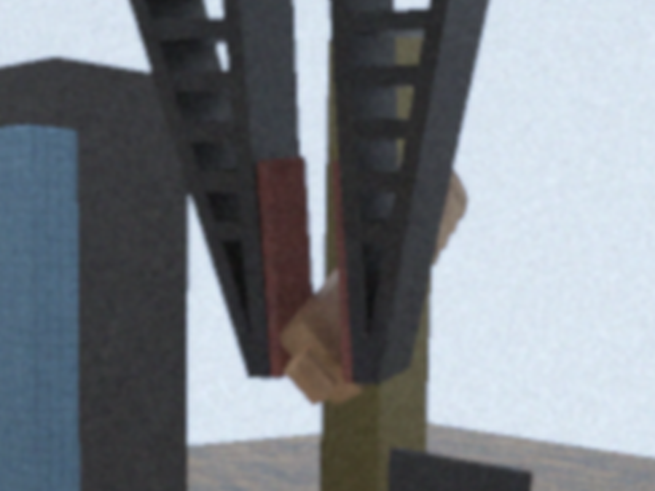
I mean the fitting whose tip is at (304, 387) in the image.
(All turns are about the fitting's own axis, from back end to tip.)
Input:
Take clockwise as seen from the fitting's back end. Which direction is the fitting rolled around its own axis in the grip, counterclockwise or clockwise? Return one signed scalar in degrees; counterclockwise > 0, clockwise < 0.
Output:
-29

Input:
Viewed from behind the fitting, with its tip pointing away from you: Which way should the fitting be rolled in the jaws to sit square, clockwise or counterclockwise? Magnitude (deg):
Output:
29 degrees counterclockwise

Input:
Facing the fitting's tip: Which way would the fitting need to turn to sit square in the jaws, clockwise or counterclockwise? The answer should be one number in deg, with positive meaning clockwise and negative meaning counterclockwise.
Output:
29

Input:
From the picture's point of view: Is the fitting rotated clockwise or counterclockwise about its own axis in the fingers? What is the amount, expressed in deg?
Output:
29 degrees counterclockwise
